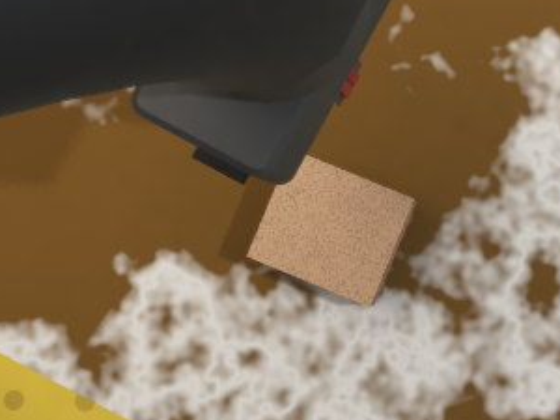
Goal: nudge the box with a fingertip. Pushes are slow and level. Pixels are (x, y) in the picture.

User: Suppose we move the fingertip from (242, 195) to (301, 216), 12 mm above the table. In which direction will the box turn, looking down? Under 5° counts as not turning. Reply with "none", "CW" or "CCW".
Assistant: none
